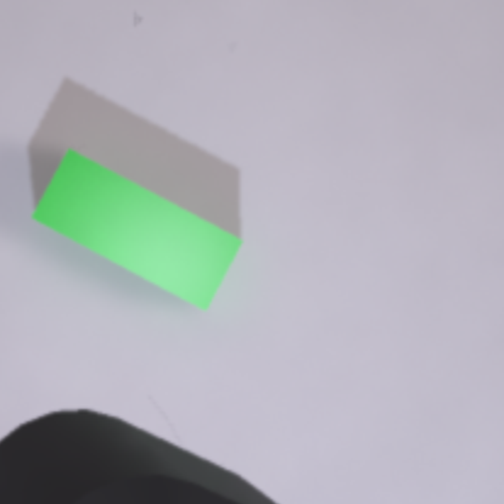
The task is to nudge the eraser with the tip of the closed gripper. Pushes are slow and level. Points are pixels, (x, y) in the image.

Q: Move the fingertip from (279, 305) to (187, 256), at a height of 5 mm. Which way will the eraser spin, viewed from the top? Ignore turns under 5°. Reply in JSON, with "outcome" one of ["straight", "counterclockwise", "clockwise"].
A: {"outcome": "straight"}
